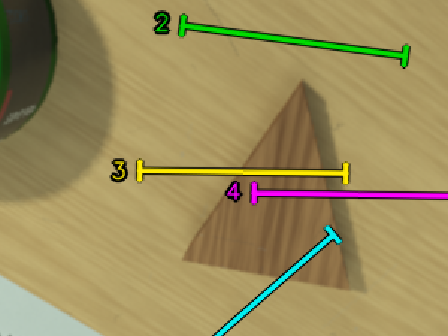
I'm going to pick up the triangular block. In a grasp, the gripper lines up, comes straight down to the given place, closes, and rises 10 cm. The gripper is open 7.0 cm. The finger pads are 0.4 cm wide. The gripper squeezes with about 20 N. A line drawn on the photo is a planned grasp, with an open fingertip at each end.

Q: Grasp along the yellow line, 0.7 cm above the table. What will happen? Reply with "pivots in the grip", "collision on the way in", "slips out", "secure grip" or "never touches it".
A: secure grip
